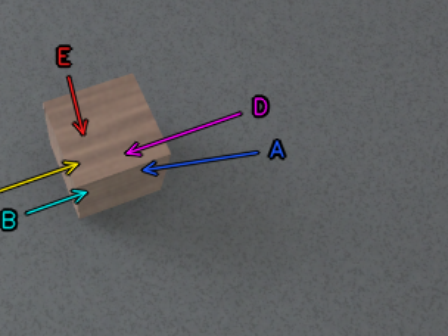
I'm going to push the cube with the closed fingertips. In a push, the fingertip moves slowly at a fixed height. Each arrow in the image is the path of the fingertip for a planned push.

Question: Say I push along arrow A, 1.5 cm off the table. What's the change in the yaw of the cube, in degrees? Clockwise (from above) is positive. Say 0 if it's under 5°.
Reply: 15
